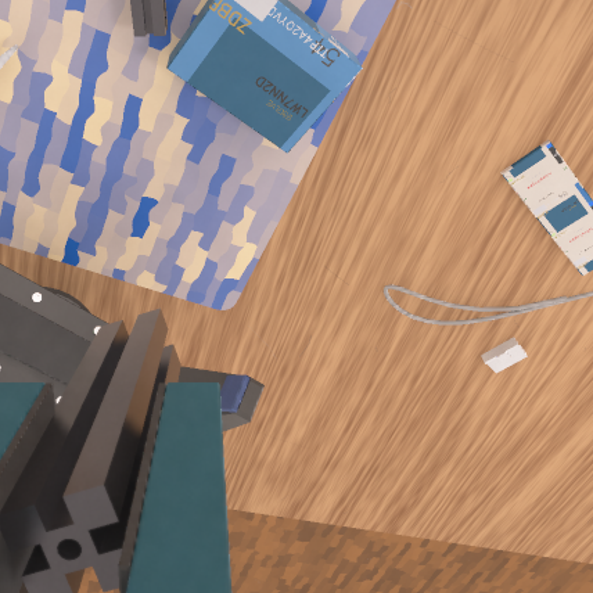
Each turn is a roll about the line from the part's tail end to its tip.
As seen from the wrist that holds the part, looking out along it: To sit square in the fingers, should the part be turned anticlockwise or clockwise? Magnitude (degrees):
Clockwise, 17.8 degrees

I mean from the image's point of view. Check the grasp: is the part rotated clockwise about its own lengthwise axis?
No

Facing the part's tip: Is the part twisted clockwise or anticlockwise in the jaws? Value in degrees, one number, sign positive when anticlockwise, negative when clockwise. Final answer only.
-17.8

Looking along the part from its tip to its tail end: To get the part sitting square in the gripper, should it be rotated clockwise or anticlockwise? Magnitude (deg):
Anticlockwise, 17.8 degrees
